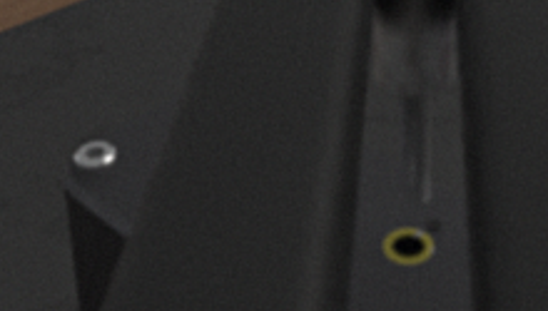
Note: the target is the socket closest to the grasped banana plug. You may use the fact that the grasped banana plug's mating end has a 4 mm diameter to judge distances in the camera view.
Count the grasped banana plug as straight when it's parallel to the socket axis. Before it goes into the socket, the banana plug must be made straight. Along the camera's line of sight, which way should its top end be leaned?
Toward the camera
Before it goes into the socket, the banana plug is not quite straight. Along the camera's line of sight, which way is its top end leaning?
Away from the camera
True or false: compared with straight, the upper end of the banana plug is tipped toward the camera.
False
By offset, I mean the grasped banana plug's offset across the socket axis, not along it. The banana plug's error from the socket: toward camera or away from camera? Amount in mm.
Away from camera, 2.2 mm.
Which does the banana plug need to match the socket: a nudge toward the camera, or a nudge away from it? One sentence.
It needs a nudge toward the camera.
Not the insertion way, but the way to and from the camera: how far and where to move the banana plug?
2.2 mm closer to the camera
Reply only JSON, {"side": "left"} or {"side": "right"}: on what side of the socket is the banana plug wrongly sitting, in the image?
{"side": "right"}
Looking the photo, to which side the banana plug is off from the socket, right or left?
Right
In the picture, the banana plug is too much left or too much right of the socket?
Too much right
